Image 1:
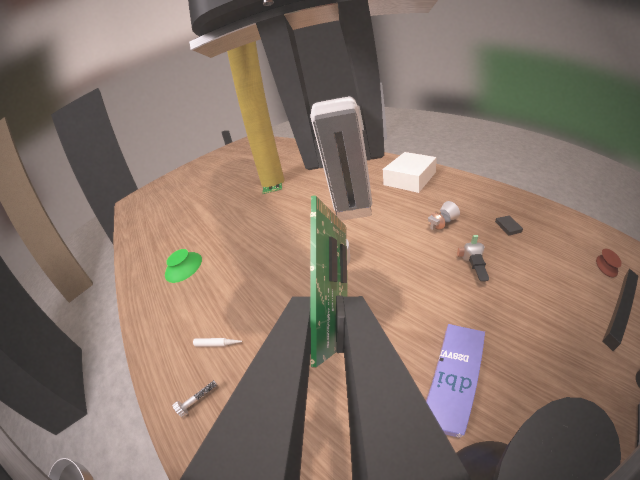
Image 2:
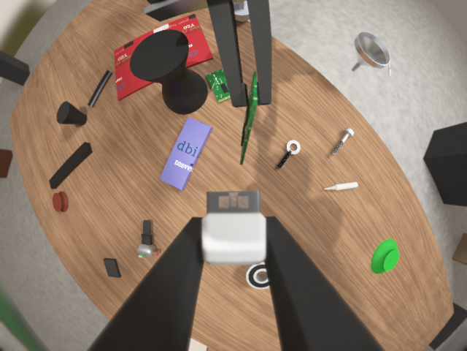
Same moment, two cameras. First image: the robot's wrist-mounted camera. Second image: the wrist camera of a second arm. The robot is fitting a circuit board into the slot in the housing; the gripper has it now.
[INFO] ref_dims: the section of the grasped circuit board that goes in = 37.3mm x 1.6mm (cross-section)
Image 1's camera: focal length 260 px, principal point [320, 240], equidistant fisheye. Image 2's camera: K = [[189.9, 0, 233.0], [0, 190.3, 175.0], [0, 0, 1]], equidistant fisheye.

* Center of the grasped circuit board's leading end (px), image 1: [331, 213]
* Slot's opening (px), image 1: [346, 173]
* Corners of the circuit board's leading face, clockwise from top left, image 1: [310, 195], [315, 195], [346, 225], [342, 225]
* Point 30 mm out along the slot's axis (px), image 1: [351, 216]
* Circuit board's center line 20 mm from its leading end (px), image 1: [332, 269]
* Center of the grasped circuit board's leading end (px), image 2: [247, 138]
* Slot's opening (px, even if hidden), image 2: [233, 194]
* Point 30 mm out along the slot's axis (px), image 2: [233, 131]
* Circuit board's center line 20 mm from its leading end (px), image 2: [248, 116]
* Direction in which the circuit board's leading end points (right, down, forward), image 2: [-0.10, 0.75, -0.66]
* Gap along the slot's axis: 26.5 mm
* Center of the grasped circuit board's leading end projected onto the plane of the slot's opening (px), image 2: [248, 194]
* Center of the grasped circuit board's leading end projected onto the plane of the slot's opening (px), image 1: [330, 175]

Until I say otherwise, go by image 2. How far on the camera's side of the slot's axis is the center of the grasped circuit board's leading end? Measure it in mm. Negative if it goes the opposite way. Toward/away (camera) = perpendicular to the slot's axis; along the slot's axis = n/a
-0.3

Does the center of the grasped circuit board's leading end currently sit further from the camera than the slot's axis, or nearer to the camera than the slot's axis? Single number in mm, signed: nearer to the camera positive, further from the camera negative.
-0.3

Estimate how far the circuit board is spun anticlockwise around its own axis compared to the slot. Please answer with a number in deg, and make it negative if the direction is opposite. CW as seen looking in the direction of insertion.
6

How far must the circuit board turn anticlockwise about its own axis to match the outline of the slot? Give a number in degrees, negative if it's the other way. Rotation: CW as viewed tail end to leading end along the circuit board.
-6

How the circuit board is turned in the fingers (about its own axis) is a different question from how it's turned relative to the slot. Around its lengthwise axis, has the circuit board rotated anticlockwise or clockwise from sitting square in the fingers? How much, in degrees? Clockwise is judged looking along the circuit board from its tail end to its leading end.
18° anticlockwise

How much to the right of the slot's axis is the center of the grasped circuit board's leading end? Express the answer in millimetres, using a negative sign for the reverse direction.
6.9

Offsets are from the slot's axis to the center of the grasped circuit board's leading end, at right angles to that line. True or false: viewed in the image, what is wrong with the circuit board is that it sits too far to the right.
True

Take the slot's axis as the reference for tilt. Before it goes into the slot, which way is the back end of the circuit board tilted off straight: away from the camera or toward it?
The back end is tilted 33° away from the camera.
